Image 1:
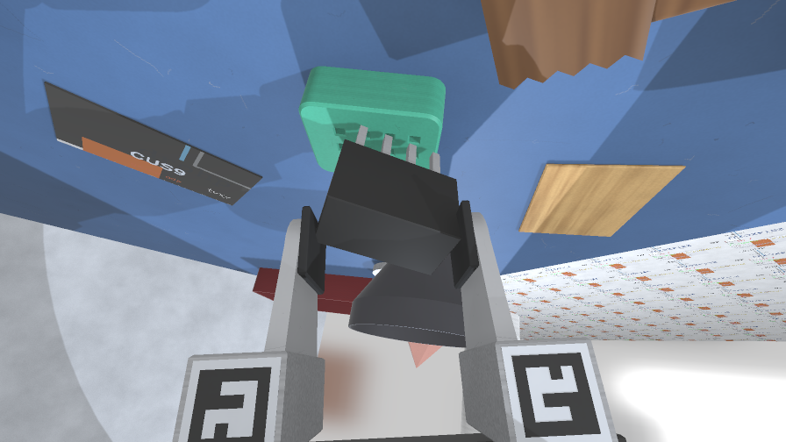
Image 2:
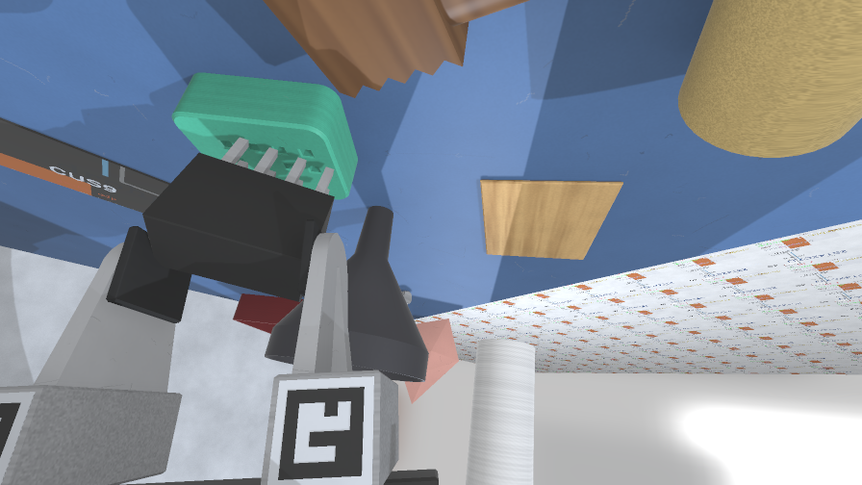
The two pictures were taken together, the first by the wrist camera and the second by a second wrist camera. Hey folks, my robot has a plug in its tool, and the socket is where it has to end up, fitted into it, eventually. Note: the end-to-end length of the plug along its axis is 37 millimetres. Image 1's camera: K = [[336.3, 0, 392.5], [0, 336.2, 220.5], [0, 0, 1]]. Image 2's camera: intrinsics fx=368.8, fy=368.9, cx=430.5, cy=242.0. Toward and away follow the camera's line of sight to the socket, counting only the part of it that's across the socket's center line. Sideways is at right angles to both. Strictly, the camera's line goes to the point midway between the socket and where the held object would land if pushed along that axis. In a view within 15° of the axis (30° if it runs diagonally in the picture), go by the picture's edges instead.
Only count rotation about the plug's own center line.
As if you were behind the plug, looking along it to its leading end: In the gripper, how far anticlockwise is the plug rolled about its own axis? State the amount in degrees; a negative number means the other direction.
-22
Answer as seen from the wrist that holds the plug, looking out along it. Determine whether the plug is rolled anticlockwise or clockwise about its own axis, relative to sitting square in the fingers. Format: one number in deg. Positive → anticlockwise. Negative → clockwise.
-22
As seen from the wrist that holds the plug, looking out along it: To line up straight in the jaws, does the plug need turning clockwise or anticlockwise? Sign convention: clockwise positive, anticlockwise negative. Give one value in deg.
-22
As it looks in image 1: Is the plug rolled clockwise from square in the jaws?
Yes
